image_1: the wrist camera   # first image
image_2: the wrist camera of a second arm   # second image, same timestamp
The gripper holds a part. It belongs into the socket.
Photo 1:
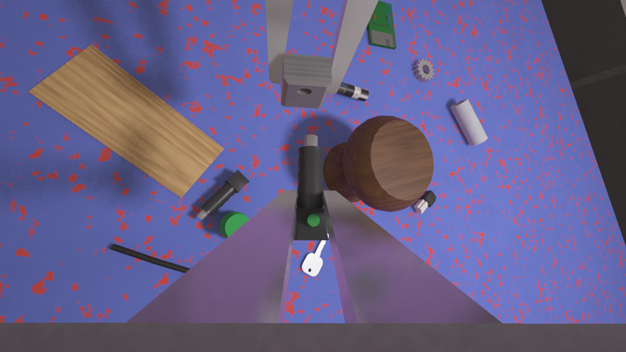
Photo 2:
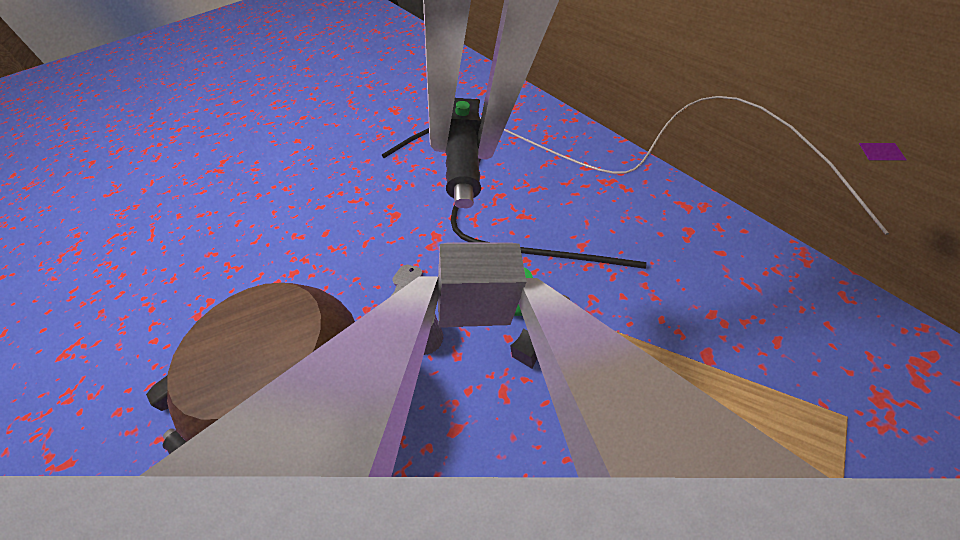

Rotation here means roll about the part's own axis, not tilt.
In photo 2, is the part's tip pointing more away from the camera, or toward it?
toward
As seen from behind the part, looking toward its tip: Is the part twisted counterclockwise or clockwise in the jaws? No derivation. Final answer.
clockwise
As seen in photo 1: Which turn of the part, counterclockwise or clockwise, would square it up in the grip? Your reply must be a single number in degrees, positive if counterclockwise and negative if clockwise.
8
